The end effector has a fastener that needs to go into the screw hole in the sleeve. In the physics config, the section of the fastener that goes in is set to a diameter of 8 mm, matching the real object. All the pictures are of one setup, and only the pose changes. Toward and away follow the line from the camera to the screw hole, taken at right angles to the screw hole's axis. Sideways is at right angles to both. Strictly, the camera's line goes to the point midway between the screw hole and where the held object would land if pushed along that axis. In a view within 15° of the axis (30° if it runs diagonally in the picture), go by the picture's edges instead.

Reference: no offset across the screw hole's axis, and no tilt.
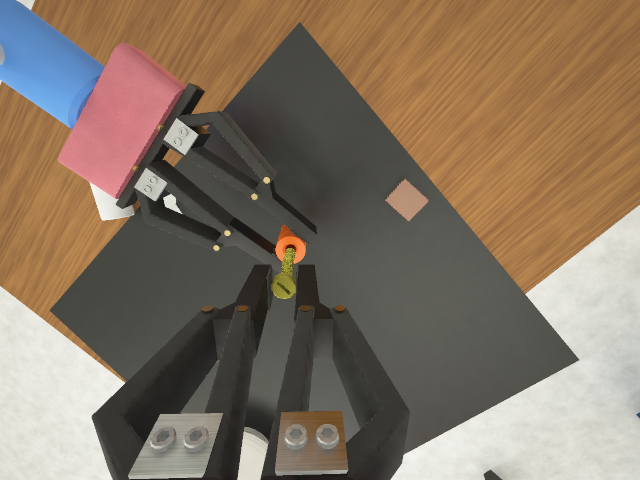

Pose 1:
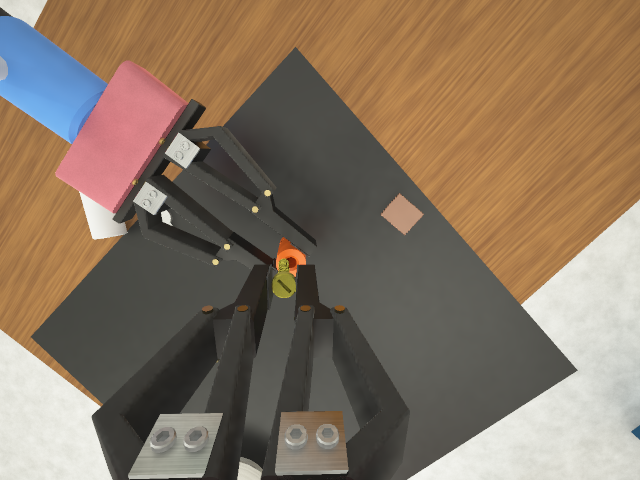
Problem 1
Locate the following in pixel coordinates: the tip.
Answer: (283, 263)

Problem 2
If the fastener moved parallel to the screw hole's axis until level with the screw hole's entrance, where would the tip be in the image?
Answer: (283, 263)

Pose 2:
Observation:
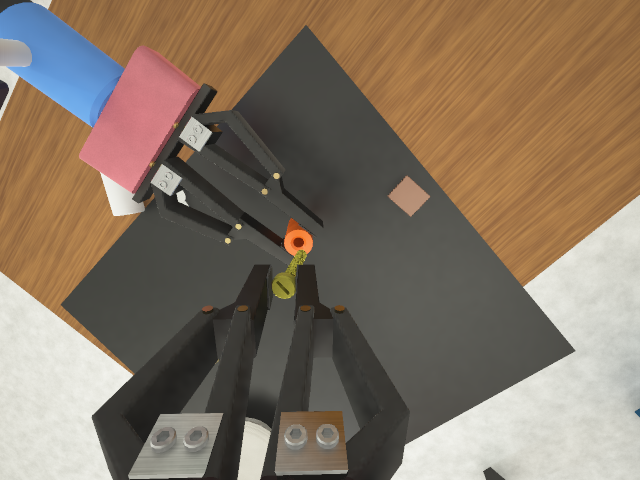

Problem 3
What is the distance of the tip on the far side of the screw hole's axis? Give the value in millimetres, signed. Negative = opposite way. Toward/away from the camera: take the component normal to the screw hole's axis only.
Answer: 2.1

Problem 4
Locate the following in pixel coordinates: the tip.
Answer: (301, 254)

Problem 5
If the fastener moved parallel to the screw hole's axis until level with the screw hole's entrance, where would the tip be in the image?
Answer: (302, 246)

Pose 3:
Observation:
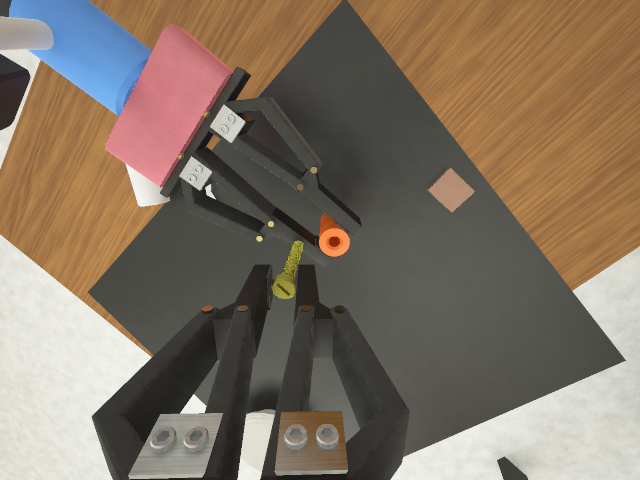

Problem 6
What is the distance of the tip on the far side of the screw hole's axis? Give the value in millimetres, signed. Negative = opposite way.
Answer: 4.0

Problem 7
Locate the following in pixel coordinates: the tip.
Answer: (298, 244)

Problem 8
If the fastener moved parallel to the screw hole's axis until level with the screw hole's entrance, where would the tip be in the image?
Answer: (298, 244)

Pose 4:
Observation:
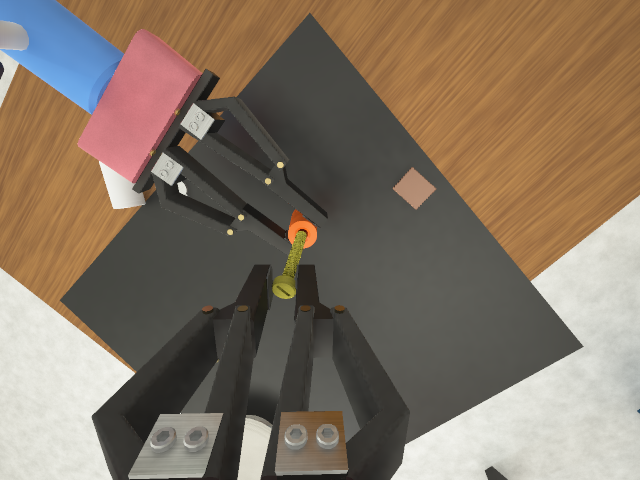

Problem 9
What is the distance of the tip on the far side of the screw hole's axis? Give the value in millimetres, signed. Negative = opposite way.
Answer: -5.4

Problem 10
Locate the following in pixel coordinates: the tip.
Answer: (301, 234)

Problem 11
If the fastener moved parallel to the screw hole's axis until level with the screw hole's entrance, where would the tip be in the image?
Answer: (302, 228)

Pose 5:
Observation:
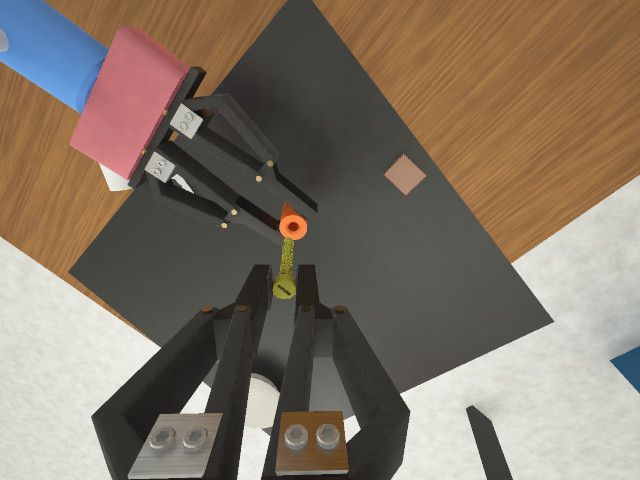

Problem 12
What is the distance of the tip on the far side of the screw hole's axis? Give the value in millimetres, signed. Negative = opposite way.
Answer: -2.3

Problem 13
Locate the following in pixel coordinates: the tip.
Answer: (288, 241)

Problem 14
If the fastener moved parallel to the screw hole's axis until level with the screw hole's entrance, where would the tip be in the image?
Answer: (290, 225)

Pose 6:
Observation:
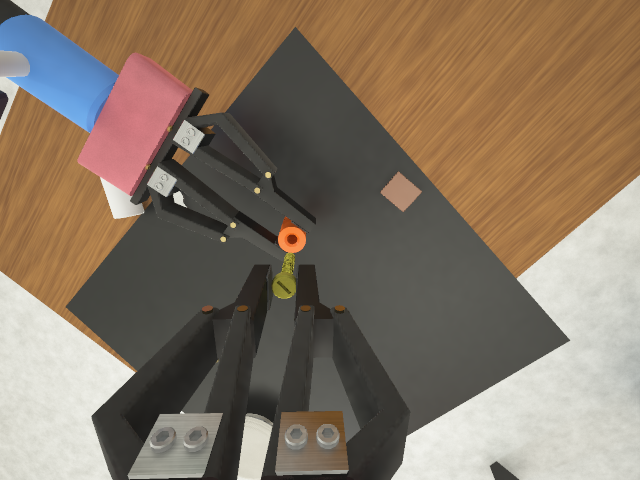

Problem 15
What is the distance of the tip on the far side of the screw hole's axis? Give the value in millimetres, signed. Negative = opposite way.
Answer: 4.7

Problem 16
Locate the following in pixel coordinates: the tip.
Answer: (290, 257)

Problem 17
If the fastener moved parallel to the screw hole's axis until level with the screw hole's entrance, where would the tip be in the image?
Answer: (292, 245)

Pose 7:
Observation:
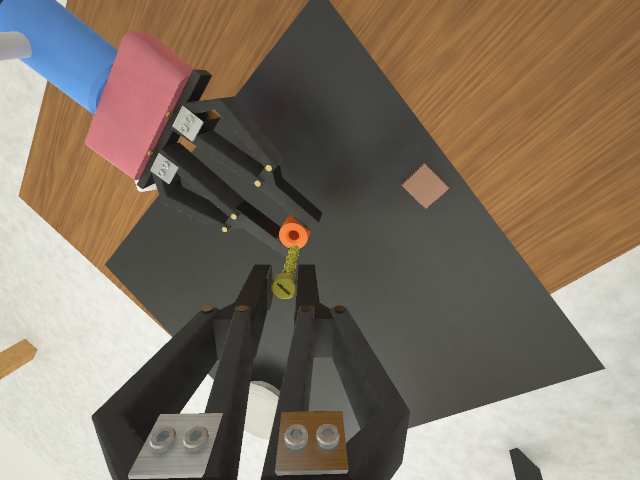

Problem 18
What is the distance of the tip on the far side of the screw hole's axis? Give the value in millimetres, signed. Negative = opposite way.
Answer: 1.7

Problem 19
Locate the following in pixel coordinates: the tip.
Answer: (294, 249)

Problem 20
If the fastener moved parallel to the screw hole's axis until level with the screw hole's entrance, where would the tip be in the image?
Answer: (298, 240)
